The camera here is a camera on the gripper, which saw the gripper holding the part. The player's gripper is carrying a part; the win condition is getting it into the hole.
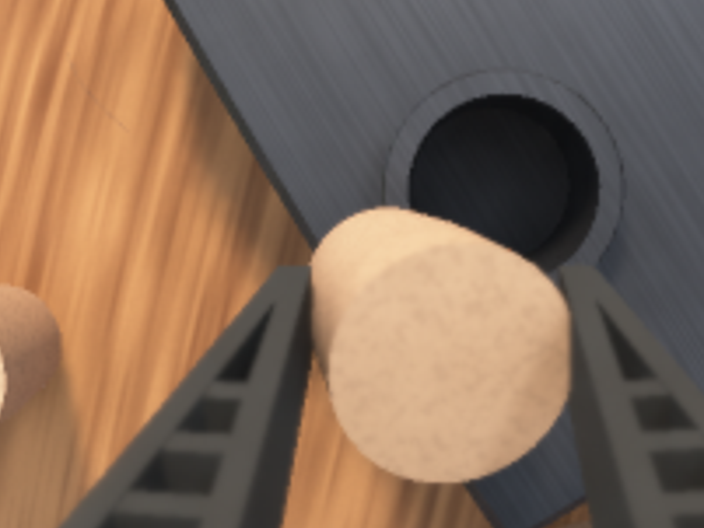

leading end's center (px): [385, 286]
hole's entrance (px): [504, 189]
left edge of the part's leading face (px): [306, 290]
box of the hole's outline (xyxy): [408, 94, 599, 284]
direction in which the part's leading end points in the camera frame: [-0.26, -0.03, 0.96]
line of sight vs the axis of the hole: 3.9°
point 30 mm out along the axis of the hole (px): [528, 197]
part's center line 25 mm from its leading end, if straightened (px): [371, 319]
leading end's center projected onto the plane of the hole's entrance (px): [386, 283]

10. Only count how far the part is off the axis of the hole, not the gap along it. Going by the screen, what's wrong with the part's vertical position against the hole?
It's low

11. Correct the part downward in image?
No

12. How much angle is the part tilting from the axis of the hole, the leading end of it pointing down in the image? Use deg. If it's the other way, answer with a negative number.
-7.9

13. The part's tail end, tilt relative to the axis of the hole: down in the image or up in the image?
down

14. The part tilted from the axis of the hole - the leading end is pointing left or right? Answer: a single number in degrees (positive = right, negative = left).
-14.6

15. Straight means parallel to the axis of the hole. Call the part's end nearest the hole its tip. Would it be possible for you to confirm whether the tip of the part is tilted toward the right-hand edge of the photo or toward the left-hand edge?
It is tilted toward the left-hand edge.
